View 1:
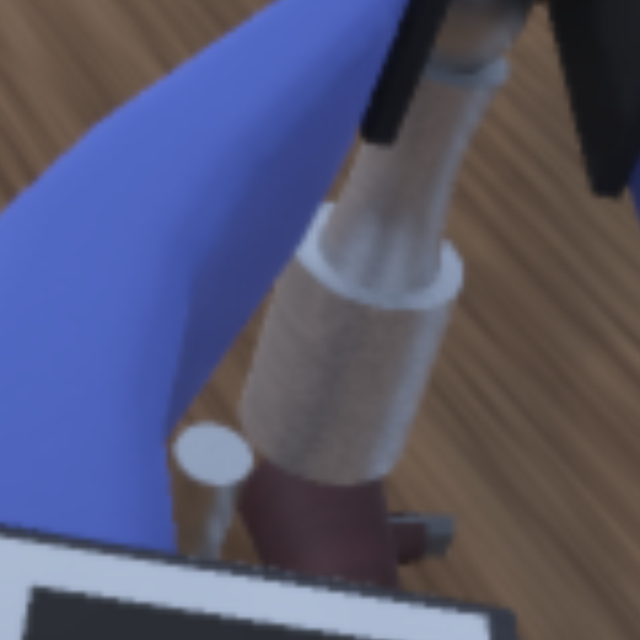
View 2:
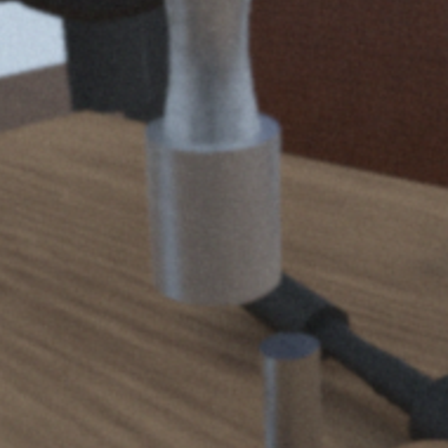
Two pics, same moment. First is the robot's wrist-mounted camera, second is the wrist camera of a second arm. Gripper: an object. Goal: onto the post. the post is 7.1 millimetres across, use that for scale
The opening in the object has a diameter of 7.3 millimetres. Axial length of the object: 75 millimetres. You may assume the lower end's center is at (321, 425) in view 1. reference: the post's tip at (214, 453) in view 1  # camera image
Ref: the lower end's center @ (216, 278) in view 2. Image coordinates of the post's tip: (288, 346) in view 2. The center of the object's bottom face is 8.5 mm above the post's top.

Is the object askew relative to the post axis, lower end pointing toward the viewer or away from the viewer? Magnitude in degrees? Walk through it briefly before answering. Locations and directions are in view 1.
Lower end at (321, 425)
30 mm back along its center line: (417, 136)
If it were straight, that would be at (428, 151)
The difference has a component of 11.7 px away from the viewer
At about 6.71 px/mm, that's 11.7 / 6.71 = 1.7 mm
Its top leans asin(1.7 / 30) = 3° that way, so its lower end points toward the viewer
Answer: 3° toward
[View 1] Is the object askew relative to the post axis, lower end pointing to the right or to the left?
Right
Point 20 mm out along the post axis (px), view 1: (275, 283)
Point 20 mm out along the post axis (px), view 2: (281, 185)
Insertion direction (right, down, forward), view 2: [0.07, 0.98, 0.19]
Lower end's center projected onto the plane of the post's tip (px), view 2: (220, 343)
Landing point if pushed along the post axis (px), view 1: (294, 495)
